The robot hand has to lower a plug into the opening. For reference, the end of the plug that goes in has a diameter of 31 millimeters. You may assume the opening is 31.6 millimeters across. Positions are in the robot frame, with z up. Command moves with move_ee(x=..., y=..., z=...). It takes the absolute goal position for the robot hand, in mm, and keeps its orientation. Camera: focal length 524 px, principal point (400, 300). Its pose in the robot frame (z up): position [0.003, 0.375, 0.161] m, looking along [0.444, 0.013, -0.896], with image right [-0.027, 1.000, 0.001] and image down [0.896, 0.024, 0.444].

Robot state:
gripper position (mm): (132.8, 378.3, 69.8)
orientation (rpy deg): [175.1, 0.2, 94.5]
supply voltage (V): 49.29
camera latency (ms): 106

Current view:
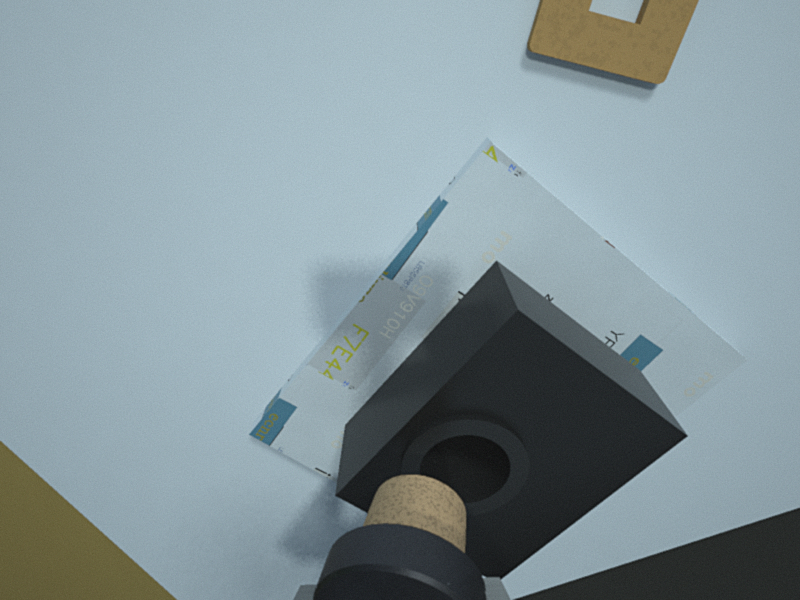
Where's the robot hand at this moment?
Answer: (132.8, 378.3, 69.8)
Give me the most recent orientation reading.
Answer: [175.1, 0.2, 94.5]
